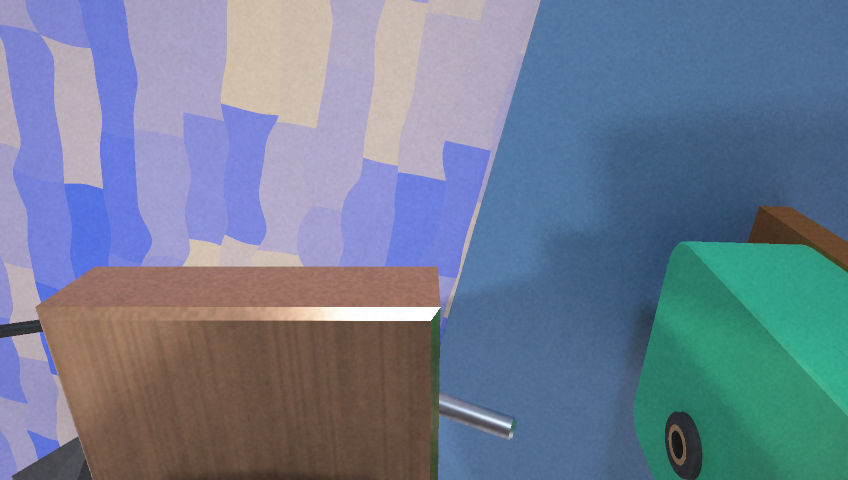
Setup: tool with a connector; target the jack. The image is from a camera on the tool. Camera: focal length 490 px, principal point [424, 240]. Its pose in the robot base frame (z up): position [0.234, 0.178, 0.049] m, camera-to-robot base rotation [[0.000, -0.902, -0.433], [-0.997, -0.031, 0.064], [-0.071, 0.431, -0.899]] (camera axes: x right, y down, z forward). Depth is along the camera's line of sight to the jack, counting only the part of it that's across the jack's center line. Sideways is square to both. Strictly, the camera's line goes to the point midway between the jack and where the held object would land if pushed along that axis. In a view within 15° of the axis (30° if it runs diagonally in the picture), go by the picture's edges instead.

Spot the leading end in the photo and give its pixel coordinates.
[514, 429]
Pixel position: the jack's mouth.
[677, 444]
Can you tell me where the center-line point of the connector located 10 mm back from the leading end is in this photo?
[460, 410]
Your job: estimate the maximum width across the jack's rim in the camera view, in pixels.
29 px
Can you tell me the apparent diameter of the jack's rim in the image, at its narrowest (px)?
11 px
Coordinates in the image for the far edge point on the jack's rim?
[671, 444]
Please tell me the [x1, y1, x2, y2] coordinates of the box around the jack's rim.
[671, 430, 683, 459]
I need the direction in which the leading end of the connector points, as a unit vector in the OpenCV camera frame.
[0.92, 0.21, -0.32]
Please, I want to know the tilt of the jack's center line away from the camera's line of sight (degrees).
67.3 deg
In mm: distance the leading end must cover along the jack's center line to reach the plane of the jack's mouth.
28.0 mm
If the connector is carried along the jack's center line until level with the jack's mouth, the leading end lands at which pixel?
[679, 438]
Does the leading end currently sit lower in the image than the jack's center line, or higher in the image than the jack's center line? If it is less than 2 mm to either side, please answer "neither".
neither
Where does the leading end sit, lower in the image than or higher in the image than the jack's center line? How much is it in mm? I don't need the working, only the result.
Higher, 1.0 mm
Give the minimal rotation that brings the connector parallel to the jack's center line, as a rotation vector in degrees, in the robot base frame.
[19, 0, 3]
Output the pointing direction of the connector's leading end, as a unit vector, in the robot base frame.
[-0.05, -0.95, 0.32]
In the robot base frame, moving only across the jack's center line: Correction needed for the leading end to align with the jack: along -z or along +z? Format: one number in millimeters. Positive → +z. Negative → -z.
-0.2
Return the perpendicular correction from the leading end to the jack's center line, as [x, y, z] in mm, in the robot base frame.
[-1.6, 0.0, -0.2]
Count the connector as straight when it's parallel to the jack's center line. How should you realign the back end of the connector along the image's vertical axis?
Tilt it down
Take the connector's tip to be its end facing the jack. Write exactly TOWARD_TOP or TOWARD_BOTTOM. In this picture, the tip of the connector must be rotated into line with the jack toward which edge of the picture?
TOWARD_TOP
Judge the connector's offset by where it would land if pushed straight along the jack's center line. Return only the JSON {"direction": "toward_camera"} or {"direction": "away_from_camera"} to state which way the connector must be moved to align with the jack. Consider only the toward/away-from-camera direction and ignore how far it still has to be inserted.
{"direction": "away_from_camera"}
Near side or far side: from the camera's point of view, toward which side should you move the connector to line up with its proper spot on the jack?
Far side
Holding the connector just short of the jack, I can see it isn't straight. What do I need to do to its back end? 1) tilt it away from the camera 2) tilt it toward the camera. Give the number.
2
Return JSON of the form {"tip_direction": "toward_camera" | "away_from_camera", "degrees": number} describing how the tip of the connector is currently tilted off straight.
{"tip_direction": "toward_camera", "degrees": 10.8}
